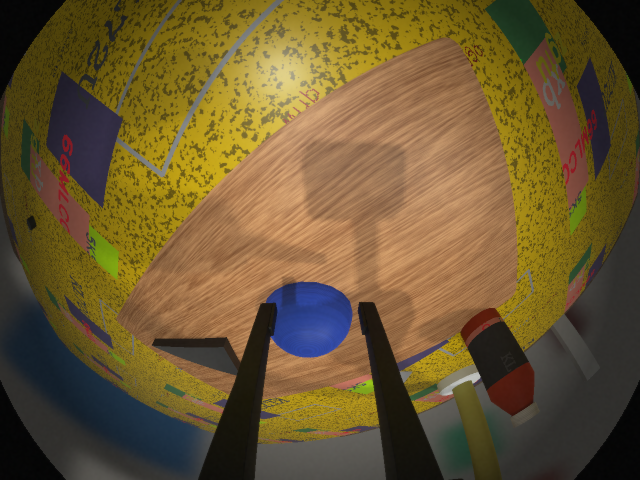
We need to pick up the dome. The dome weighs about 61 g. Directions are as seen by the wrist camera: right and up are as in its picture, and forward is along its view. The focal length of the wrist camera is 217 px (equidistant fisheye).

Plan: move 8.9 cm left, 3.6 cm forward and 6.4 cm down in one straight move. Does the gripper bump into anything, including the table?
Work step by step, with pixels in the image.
Path of the gripper's tip: [317, 307] to [213, 358]
Height above the table: 3.8 cm to 3.8 cm
Nothing is in the way.
Answer: No.

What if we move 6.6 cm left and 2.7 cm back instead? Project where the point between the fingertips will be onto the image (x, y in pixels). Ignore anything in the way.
[183, 314]

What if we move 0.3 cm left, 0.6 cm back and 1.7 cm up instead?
[311, 279]

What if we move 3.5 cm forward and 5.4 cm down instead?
[318, 358]

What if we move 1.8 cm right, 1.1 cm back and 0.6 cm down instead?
[352, 323]
